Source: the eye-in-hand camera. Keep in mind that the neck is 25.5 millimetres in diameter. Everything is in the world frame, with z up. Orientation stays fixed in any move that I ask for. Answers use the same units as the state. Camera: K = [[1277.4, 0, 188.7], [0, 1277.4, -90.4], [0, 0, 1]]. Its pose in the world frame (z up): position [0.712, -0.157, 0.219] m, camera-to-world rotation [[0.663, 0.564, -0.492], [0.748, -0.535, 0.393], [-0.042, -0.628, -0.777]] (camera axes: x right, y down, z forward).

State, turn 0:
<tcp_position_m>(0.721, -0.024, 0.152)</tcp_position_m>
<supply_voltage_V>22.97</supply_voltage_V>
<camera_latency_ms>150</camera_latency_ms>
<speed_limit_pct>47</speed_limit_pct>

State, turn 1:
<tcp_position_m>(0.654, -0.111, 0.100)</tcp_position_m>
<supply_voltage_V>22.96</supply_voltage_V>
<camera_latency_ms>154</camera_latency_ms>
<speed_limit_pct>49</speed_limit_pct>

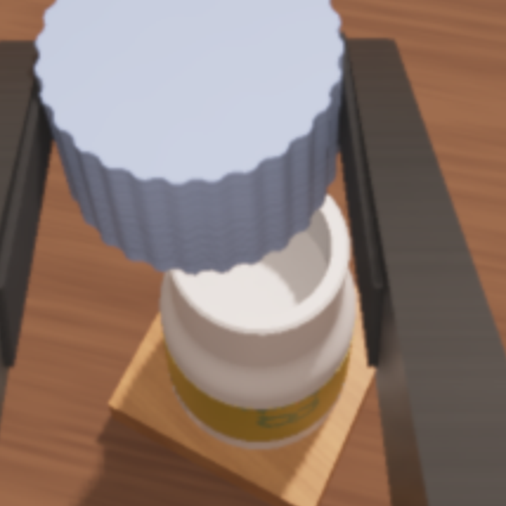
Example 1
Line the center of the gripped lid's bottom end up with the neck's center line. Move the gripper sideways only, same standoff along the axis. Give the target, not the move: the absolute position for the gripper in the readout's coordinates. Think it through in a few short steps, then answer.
Now at (0.654, -0.111, 0.100)
Move by (-0.001, 0.009, 0.000)
x: 0.654 - 0.001 = 0.653
y: -0.111 + 0.009 = -0.102
z: 0.100 + 0.000 = 0.100
Final answer: (0.653, -0.102, 0.100)

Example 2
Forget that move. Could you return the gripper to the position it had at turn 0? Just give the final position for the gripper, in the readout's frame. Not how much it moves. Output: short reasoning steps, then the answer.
Now at (0.654, -0.111, 0.100)
Move by (0.067, 0.087, 0.052)
x: 0.654 + 0.067 = 0.721
y: -0.111 + 0.087 = -0.024
z: 0.100 + 0.052 = 0.152
Final answer: (0.721, -0.024, 0.152)
